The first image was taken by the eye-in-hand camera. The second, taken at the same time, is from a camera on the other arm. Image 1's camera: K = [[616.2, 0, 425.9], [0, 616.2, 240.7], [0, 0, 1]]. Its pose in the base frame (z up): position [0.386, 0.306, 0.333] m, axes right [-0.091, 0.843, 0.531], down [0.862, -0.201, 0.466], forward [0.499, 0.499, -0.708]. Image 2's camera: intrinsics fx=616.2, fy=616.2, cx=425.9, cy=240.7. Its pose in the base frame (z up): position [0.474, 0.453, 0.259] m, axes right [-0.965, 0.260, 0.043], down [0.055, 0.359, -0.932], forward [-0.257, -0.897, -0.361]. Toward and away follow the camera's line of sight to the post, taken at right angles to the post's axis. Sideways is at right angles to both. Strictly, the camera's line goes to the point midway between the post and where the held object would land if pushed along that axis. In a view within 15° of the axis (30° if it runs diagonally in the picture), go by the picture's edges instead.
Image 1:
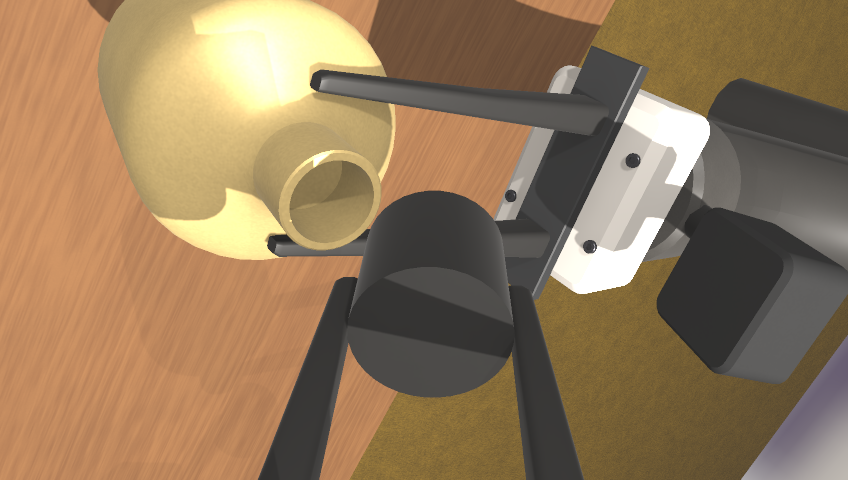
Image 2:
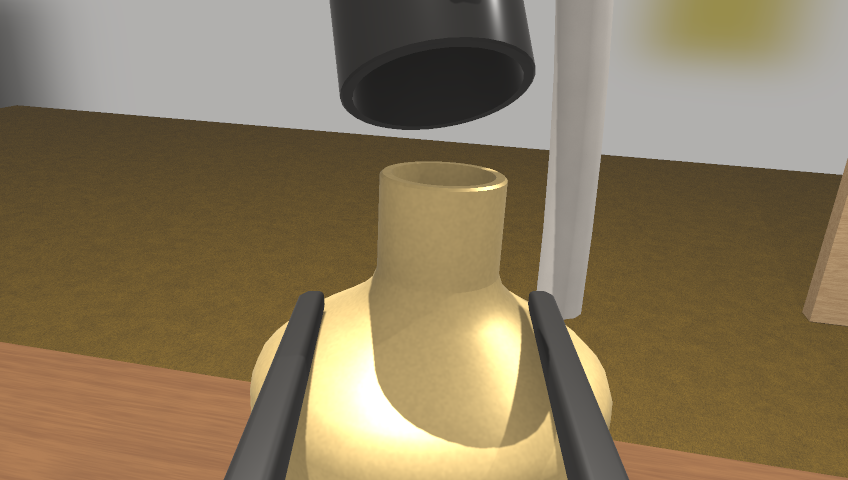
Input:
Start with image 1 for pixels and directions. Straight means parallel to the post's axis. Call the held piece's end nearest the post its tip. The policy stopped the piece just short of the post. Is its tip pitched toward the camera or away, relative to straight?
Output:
Its tip is pitched away from the camera.
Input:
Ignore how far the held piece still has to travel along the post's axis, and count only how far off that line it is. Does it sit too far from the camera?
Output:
Yes.
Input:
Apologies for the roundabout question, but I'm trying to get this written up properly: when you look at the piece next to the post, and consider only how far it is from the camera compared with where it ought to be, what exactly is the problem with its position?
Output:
It's too far from the camera
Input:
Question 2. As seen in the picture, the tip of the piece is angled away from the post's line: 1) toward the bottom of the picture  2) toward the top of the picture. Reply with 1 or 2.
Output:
2
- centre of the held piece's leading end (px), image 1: (434, 251)
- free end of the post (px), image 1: (333, 202)
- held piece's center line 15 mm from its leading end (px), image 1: (432, 295)
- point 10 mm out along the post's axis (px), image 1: (353, 224)
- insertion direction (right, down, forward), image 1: [-0.50, -0.46, 0.74]
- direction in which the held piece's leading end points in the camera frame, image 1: [0.04, -0.51, 0.86]
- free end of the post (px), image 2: (443, 173)
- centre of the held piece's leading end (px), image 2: (438, 91)
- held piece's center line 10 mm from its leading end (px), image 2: (429, 27)
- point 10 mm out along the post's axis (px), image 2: (447, 115)
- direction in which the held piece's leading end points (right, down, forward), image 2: [0.13, 0.97, -0.20]
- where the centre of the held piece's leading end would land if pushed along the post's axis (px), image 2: (432, 197)
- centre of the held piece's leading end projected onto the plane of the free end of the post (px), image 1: (399, 218)
